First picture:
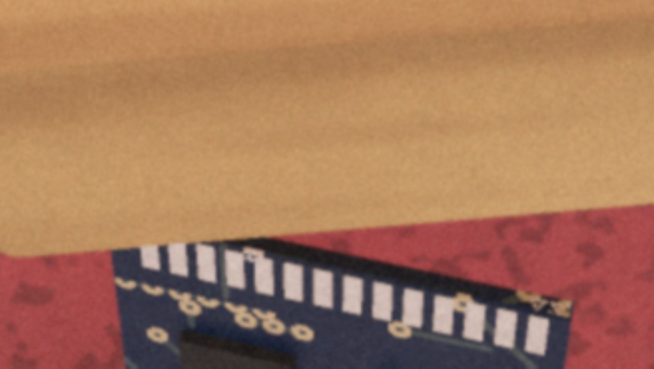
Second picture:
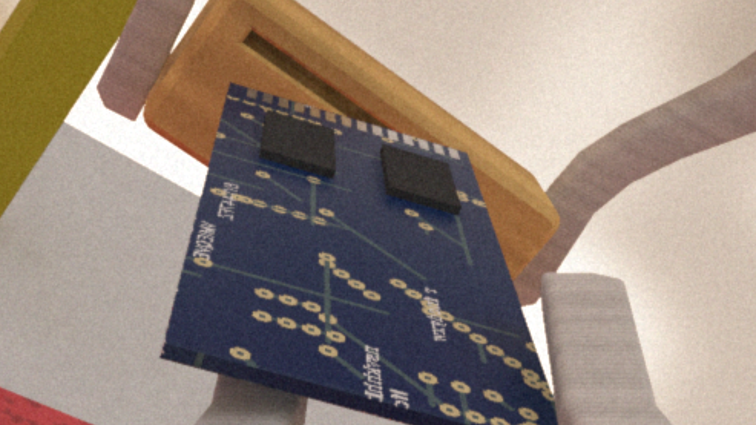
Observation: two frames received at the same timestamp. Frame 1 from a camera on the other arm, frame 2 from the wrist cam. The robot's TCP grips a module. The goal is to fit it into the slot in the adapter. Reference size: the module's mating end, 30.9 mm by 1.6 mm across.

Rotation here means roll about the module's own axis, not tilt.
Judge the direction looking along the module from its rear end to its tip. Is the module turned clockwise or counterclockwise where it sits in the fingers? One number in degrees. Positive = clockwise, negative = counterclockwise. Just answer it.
+20
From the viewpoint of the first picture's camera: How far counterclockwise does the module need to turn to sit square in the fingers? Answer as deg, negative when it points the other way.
-20
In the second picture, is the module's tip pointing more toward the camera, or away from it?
away
